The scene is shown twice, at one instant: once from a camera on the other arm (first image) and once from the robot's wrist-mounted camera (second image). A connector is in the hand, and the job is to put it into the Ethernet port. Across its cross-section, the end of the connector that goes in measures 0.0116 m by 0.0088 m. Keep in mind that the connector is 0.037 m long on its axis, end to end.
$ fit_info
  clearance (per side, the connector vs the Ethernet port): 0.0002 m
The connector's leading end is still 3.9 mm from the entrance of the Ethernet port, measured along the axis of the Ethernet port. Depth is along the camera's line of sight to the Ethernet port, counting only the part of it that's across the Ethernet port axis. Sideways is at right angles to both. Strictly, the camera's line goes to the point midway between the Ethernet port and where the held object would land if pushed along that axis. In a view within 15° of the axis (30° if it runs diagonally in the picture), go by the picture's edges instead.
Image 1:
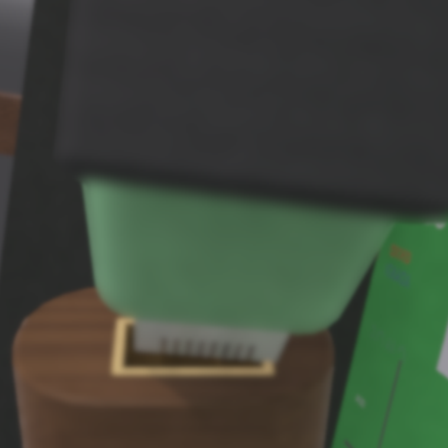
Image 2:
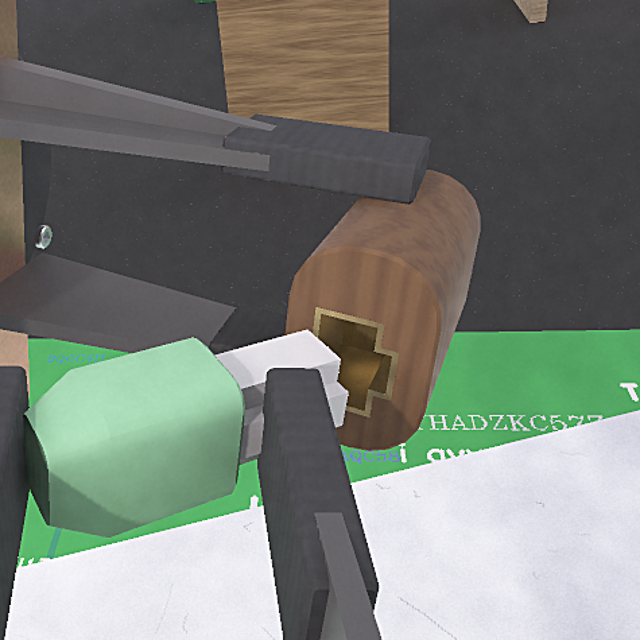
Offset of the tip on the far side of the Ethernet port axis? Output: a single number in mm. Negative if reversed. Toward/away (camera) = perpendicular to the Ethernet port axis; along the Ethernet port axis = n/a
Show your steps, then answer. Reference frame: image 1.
Image 1: tip at (207, 319), Ethernet port at (192, 345)
Image 2: tip at (319, 381), Ethernet port at (343, 362)
Let g be the gap along the axis, d the offset away from image 1's camera, and s the offset to the right in image 1
s ≈ 1.3 mm
In image 1 it looks 2.2 mm out along the axis: 0.82 g + 0.57 d - 0.01 s = 2.2
In image 2 it looks -1.3 mm across the axis (right is positive): 0.96 d + 0.28 s = -1.3
Solving: g = 3.9 mm, d = -1.7 mm
Final answer: -1.7
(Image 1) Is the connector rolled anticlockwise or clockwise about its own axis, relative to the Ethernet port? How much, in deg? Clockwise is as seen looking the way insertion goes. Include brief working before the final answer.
Across its tip, its midline runs from (138, 313) to (276, 325)
Matched to the Ethernet port, that would run from (138, 318) to (276, 321)
So it's rolled about 4° clockwise
Final answer: clockwise, 4°
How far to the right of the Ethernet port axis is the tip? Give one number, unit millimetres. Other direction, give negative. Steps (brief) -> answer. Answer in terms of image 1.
Tip at (207, 319), Ethernet port at (192, 345)
Gap along the axis ≈ 3.9 mm
Pushed straight in, it lands at (206, 357)
Its miss has a component of 15.0 px to the right
Scale that way ≈ 11.47 px/mm
Offset = 15.0 / 11.47 = 1.3 mm
Final answer: 1.3
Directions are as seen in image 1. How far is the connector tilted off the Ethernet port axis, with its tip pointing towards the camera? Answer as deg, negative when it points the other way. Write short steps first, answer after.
If it were straight, the connector would be seen about 57° from end-on
It's seen about 21° from end-on
Its back end leans 57 - 21 = 36° nearer to the camera, so its tip points further from the camera
Final answer: -36
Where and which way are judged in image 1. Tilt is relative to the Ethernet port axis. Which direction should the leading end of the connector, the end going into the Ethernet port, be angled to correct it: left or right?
right
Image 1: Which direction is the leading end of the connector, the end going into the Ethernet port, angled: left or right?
left
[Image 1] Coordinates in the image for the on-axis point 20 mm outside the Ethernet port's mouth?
(195, 127)
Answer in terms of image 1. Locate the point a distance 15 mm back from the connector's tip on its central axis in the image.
(223, 240)
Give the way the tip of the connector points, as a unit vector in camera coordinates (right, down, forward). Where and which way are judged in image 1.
[-0.03, 0.36, 0.93]
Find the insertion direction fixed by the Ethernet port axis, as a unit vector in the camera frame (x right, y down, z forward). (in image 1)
[0.00, 0.84, 0.54]
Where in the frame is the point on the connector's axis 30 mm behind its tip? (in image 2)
(95, 451)
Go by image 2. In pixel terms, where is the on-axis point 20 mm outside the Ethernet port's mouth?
(292, 450)
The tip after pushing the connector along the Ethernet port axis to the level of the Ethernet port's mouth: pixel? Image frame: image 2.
(328, 367)
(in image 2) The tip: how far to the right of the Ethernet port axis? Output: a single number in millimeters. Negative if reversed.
-1.3
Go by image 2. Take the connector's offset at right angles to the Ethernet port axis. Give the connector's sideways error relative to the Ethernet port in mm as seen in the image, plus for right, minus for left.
-1.3 mm
